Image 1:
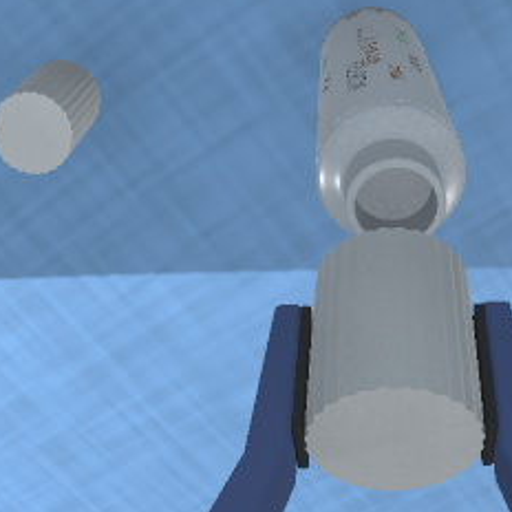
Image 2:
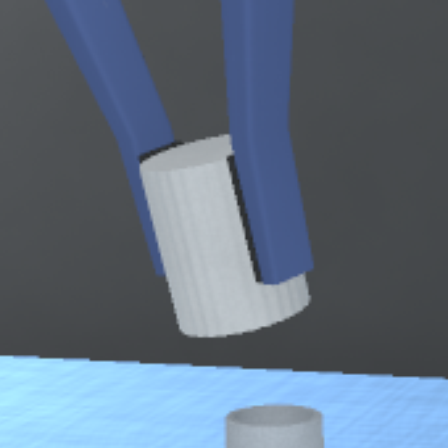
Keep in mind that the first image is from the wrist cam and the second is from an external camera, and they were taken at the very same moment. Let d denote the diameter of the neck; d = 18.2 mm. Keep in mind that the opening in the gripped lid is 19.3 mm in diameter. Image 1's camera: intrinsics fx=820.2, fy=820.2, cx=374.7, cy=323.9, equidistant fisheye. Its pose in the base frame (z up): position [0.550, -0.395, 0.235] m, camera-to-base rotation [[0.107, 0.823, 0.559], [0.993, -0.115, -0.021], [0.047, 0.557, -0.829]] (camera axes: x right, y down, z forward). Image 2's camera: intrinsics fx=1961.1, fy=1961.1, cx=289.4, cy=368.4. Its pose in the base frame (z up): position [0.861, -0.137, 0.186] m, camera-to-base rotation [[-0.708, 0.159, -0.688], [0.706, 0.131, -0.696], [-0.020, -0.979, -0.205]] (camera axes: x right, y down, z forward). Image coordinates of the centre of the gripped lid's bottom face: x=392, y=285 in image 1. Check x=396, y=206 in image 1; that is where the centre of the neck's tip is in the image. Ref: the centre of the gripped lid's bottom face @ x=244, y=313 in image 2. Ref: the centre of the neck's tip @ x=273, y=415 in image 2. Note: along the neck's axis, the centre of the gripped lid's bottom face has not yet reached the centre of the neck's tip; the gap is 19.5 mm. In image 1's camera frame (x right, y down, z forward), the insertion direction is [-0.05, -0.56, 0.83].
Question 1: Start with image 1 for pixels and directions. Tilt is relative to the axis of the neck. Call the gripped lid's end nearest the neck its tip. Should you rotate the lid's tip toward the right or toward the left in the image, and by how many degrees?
Toward the left, 4°

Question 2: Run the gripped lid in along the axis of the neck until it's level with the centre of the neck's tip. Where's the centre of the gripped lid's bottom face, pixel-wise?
x=385, y=229

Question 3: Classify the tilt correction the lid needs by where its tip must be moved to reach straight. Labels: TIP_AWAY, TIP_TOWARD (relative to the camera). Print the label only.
TIP_AWAY

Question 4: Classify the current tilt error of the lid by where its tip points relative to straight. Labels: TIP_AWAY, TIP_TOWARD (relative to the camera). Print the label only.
TIP_TOWARD

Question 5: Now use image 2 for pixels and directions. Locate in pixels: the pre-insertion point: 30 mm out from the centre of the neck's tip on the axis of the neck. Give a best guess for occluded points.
x=270, y=254

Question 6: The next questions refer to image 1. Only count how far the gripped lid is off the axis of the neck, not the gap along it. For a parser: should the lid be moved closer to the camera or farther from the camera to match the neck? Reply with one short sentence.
It should be moved closer to the camera.

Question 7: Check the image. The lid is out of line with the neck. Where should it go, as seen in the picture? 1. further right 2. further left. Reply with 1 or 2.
1

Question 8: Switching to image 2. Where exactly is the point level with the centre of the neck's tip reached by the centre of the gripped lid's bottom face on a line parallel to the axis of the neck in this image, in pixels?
x=247, y=417

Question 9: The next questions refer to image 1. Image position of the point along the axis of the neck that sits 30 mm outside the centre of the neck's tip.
x=410, y=294
